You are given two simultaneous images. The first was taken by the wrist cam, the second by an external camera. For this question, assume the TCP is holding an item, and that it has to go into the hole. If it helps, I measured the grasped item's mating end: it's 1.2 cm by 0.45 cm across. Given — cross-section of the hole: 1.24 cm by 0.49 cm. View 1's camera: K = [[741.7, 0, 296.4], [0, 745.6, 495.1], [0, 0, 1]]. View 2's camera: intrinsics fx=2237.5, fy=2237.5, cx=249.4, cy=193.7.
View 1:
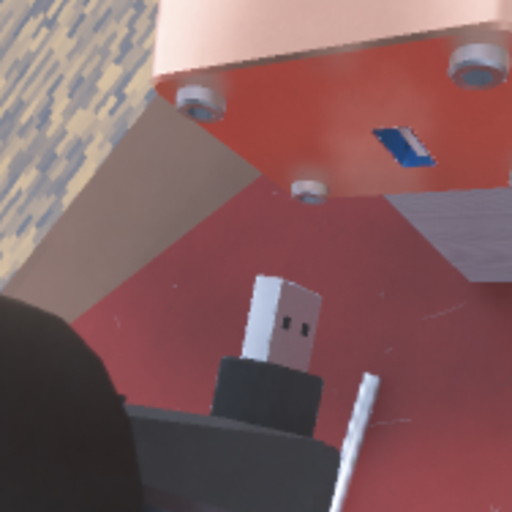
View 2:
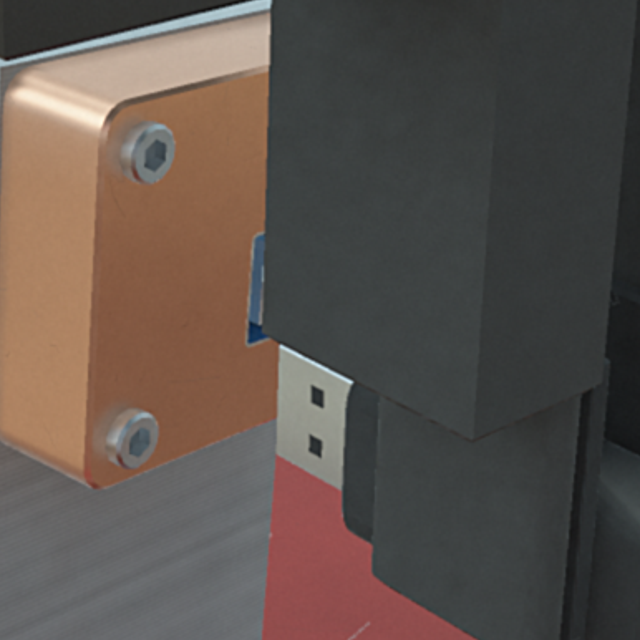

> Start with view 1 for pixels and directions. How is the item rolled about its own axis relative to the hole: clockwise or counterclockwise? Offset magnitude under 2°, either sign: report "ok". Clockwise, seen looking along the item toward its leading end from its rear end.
counterclockwise
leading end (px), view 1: [291, 286]
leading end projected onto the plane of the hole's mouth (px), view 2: [159, 335]
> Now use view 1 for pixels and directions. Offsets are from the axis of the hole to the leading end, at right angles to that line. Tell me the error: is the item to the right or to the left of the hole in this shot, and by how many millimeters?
To the left, 14 millimeters
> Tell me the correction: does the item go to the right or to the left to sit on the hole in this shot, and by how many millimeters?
To the right, 14 millimeters
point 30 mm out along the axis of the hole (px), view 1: [379, 371]
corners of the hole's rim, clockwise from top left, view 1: [371, 130], [407, 126], [436, 164], [403, 167]
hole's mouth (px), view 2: [266, 286]
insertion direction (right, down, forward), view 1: [0.11, -0.99, -0.06]
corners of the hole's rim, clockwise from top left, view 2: [254, 236], [285, 226], [277, 333], [246, 345]
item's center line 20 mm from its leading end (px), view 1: [265, 419]
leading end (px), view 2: [293, 392]
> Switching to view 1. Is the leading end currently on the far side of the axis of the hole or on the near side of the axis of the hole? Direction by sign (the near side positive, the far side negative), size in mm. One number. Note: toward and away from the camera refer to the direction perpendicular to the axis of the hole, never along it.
-8
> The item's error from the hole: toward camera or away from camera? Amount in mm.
Away from camera, 8 mm.
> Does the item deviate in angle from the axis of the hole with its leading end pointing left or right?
right
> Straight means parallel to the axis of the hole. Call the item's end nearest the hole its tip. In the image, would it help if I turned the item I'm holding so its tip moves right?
No
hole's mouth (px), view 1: [405, 148]
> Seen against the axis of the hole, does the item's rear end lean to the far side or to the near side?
far side
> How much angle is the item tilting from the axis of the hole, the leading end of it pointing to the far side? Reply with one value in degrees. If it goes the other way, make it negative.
-3
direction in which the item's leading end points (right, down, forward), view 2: [-0.66, -0.30, 0.69]
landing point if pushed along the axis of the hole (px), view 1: [304, 160]
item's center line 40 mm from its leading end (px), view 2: [612, 563]
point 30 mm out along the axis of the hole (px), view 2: [492, 376]
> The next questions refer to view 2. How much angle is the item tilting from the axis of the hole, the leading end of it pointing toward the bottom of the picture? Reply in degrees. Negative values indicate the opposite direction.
-3
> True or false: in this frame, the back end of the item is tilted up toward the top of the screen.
False
